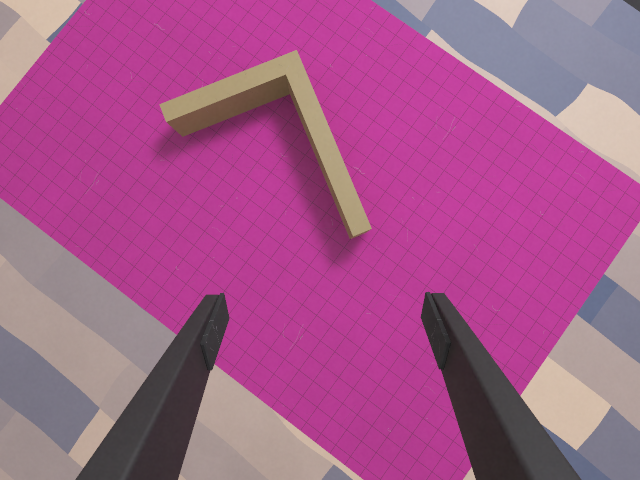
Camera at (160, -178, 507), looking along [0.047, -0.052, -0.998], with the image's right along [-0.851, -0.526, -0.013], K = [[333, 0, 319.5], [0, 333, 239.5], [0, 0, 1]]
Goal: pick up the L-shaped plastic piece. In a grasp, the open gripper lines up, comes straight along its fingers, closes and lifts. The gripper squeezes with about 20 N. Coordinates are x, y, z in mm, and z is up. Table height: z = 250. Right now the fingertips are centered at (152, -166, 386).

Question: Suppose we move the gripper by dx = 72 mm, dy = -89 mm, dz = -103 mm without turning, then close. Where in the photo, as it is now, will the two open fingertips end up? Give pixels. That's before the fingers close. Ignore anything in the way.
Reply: (253, 121) and (354, 119)

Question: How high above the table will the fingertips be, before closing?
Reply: 33 mm

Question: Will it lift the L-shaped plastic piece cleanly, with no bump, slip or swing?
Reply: No.

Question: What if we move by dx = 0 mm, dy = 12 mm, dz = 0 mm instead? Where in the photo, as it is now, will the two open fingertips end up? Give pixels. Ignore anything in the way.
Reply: (208, 335) and (404, 334)

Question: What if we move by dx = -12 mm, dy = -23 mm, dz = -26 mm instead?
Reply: (296, 267) and (456, 266)

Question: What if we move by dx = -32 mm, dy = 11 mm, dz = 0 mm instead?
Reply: (286, 380) and (486, 380)

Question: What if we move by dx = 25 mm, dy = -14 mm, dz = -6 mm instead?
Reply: (197, 238) and (380, 237)
